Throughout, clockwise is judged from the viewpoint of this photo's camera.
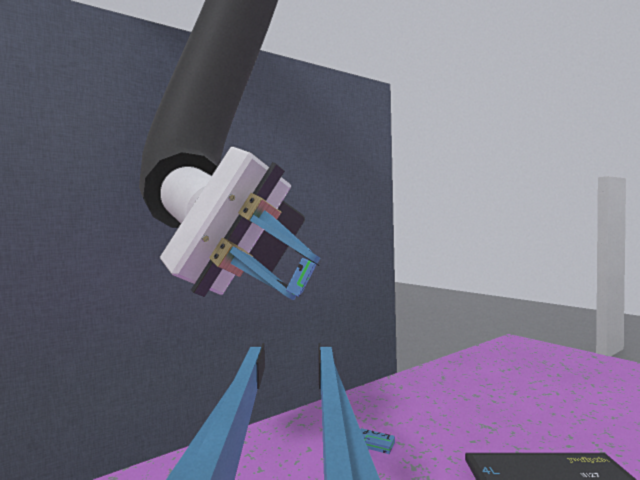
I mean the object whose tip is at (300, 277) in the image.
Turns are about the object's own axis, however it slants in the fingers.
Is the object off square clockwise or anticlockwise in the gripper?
Anticlockwise

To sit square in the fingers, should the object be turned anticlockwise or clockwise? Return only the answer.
Clockwise
